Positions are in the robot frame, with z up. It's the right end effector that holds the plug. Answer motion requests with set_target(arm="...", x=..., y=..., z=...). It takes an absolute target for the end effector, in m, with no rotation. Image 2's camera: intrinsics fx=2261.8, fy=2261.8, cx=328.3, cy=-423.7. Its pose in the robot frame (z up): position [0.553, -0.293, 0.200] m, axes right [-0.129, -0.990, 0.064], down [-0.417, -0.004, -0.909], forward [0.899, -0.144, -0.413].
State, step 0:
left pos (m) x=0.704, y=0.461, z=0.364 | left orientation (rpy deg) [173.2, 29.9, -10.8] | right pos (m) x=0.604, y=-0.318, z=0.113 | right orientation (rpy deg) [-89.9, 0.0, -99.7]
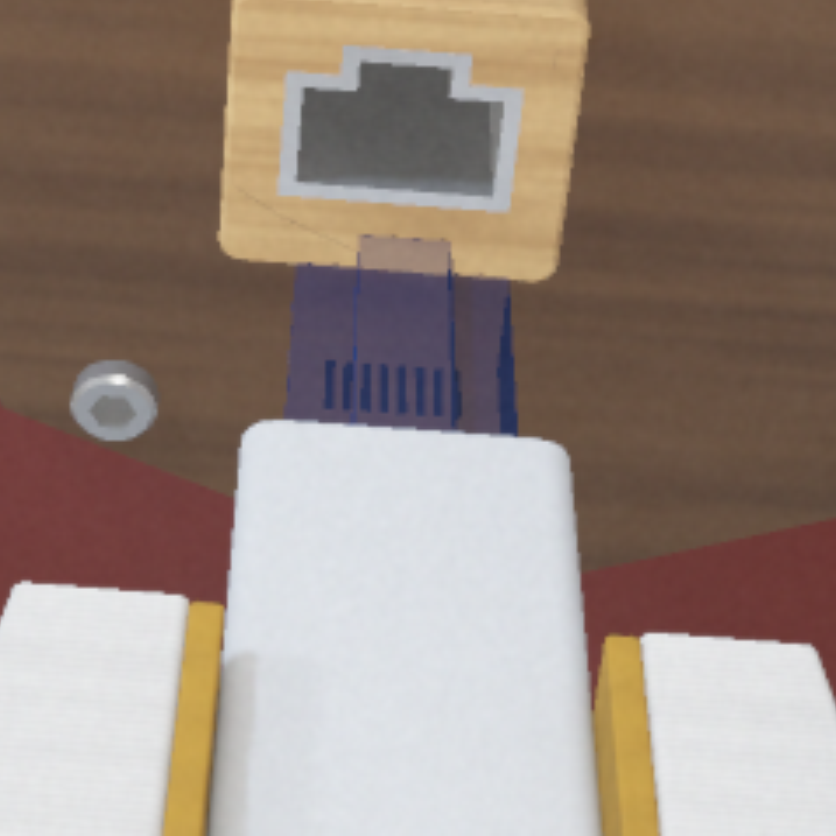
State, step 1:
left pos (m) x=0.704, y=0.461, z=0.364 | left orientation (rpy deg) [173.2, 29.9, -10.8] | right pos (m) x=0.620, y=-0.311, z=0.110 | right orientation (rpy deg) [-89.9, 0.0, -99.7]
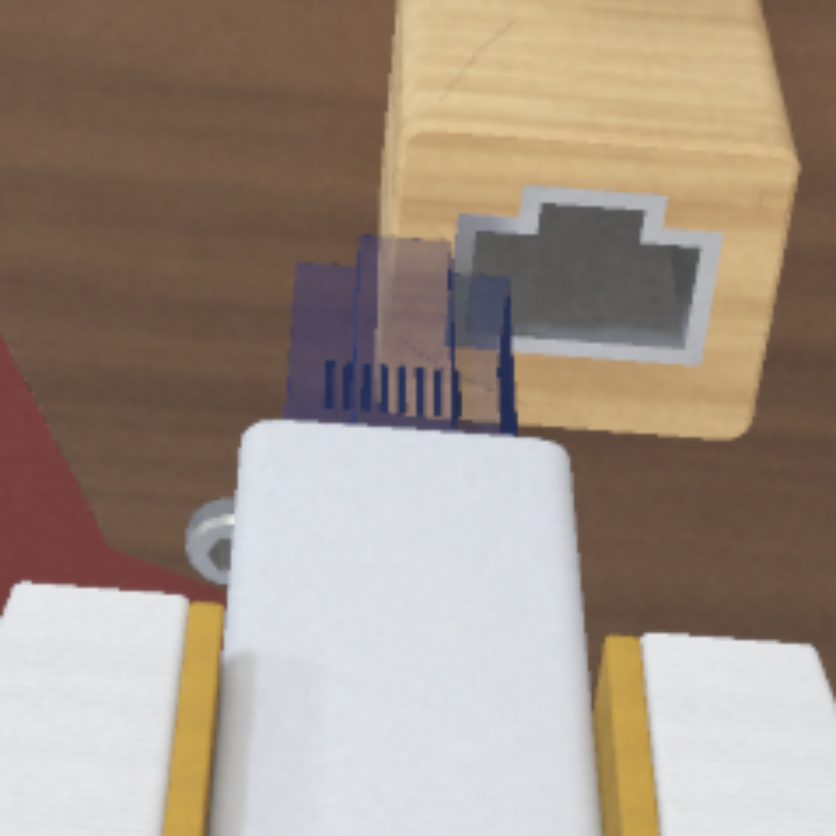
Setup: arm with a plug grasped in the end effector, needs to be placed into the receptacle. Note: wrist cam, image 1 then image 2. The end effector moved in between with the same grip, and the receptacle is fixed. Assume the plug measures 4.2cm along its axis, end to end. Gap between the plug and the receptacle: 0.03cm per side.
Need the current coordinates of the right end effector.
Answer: x=0.620, y=-0.311, z=0.110
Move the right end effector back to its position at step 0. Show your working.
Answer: Now at x=0.620, y=-0.311, z=0.110
Move by x=-0.016, y=-0.007, z=0.003
x: 0.620 - 0.016 = 0.604
y: -0.311 - 0.007 = -0.318
z: 0.110 + 0.003 = 0.113
=> set_target(arm="right", x=0.604, y=-0.318, z=0.113)
